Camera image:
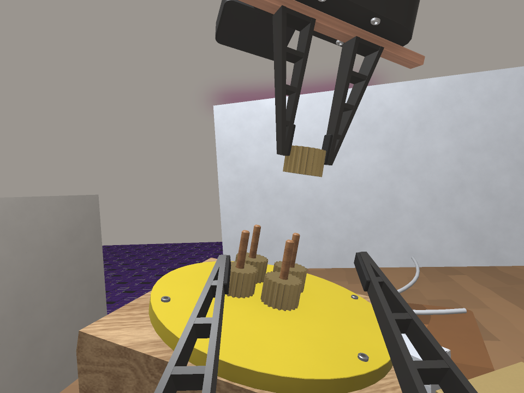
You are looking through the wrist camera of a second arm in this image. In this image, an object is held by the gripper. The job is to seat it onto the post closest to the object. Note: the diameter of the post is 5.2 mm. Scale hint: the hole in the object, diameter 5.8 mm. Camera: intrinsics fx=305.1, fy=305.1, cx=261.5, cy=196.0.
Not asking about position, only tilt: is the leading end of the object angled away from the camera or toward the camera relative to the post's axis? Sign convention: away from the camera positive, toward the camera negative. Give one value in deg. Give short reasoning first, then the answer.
If it were straight, the object would be seen about 91° from end-on
It's seen about 91° from end-on
Its tail end leans 91 - 91 = 0°
So: 0
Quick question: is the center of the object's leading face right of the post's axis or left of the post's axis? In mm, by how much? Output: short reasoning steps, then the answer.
Leading end at (302, 174), post at (290, 240)
Gap along the axis ≈ 40.6 mm
Pushed straight on, it lands at (290, 240)
Its miss has a component of 0.1 px right
Scale that way ≈ 1.66 px/mm
Offset = 0.1 / 1.66 = 0.1 mm
So: 0.1 mm right
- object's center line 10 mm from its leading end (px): (304, 157)
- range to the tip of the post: 18.8 cm
